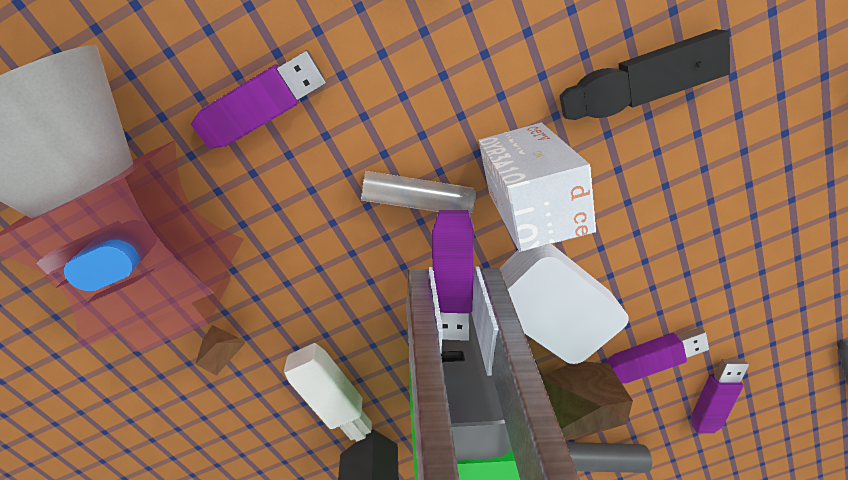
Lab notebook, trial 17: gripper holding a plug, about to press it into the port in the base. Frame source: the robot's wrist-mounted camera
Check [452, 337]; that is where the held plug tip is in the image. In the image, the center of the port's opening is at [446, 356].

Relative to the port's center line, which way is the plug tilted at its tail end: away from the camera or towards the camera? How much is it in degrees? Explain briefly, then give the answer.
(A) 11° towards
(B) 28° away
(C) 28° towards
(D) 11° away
If it were straight, the plug would be seen about 51° from end-on
It's seen about 62° from end-on
Its tail end leans 62 - 51 = 11° away from the camera, so its tip points towards the camera
Answer: D

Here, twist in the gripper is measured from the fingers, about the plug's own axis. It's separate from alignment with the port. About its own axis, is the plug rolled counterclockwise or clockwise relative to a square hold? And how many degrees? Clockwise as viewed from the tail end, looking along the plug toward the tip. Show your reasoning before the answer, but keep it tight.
Across its tip, its midline runs from [436, 336] to [468, 338]
Square in the fingers, that would run from [436, 338] to [468, 336]
So it's rolled about 11° clockwise
Answer: clockwise, 11°

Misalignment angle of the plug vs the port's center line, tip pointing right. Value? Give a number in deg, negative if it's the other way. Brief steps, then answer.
Tip at [452, 337]
30 mm back along its center line: [453, 262]
If it were straight, that would be at [455, 269]
The difference has a component of 2.3 px left
At about 2.84 px/mm, that's 2.3 / 2.84 = 0.8 mm
Its tail end leans asin(0.8 / 30) = 2° that way, so its tip points right
Answer: +2

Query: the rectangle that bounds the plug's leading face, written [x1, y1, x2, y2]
[436, 334, 468, 341]

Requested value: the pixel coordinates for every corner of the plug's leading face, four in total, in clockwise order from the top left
[437, 334], [468, 335], [468, 341], [436, 339]

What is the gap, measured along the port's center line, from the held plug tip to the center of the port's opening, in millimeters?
9.3 mm

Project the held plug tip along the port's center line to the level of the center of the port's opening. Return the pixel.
[451, 356]
